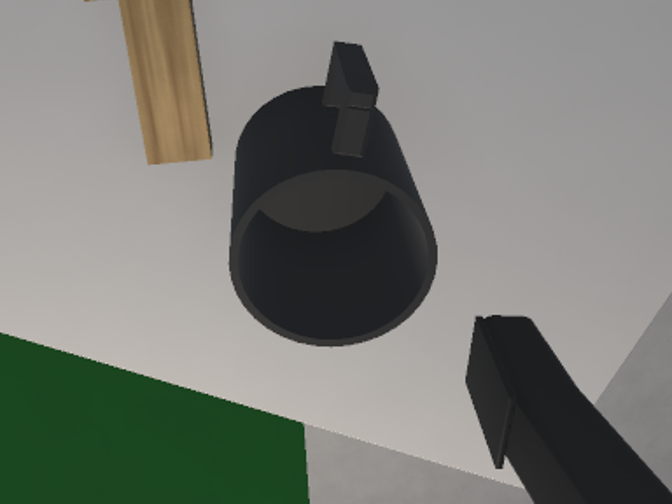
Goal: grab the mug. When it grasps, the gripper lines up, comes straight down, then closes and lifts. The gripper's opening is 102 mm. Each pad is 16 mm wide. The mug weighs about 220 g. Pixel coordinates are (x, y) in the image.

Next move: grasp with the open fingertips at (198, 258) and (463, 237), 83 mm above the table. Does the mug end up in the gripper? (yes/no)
yes
